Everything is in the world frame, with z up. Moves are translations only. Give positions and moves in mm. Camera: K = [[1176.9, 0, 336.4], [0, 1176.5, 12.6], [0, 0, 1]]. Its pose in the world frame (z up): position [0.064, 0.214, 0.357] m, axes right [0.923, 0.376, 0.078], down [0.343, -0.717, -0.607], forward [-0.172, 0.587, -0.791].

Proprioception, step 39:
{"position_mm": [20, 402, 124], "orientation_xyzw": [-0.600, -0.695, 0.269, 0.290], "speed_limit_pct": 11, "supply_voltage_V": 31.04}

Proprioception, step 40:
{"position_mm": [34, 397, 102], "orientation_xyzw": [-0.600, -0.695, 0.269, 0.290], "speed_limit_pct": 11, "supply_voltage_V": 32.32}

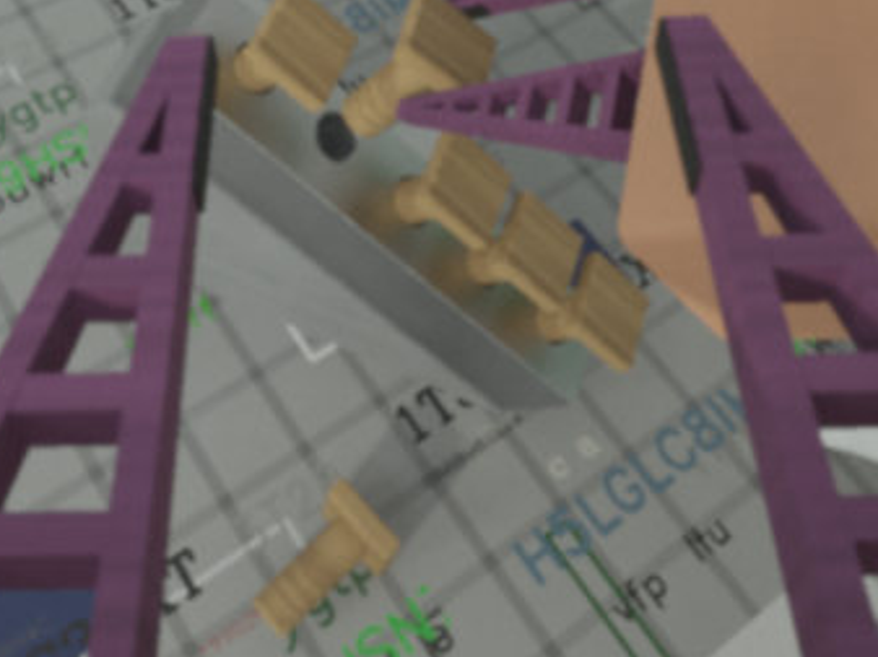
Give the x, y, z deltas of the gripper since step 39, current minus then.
[14, -5, -22]
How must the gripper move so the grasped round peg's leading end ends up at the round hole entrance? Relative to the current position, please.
[-7, 2, -19]
